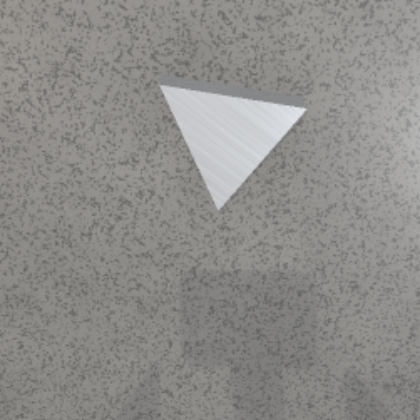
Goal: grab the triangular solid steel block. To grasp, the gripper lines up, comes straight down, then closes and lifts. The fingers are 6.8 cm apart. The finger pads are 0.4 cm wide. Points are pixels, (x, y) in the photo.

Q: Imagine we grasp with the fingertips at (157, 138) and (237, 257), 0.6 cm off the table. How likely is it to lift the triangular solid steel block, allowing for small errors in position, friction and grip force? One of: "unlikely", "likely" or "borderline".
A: unlikely
